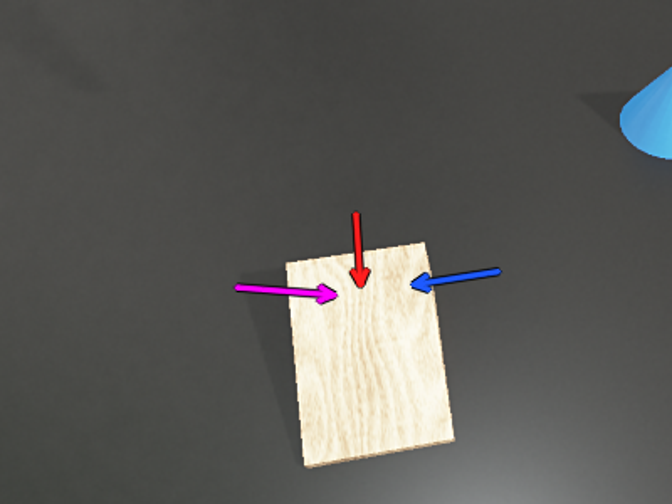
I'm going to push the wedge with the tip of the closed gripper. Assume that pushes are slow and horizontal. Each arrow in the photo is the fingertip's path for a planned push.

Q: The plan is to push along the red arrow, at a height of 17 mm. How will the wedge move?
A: It slides along with almost no turn.
